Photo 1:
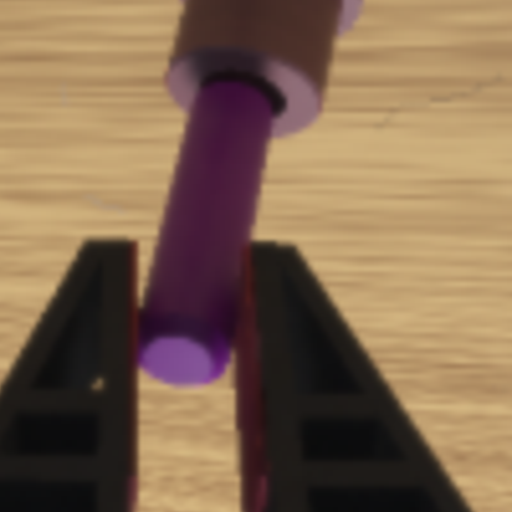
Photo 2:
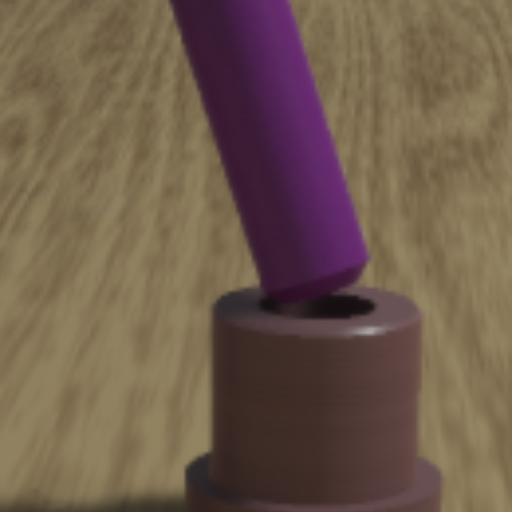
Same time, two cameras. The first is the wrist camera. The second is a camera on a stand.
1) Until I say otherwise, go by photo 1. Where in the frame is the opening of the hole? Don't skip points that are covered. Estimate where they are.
x=242, y=96
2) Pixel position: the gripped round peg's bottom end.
x=233, y=108
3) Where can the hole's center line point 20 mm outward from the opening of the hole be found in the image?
x=203, y=265
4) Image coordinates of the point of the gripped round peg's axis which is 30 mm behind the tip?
x=190, y=304
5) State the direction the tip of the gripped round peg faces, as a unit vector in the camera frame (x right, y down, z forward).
[0.19, -0.58, 0.79]
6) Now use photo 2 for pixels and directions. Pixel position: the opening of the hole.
x=316, y=305
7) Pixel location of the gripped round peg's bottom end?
x=322, y=293
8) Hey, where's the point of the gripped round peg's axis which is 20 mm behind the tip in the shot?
x=241, y=39
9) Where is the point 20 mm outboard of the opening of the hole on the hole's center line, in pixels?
x=321, y=44
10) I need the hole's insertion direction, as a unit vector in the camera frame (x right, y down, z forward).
[-0.03, 0.94, 0.35]
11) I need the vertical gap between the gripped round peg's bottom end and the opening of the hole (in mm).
1.2 mm
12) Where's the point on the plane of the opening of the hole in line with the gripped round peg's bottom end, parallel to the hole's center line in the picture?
x=321, y=308
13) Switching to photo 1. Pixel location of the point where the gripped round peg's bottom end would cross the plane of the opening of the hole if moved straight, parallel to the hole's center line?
x=235, y=98
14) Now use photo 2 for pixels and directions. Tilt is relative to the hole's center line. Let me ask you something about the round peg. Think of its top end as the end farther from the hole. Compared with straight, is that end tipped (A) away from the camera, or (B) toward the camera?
A
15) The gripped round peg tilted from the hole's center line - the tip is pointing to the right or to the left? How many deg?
right, 19 degrees
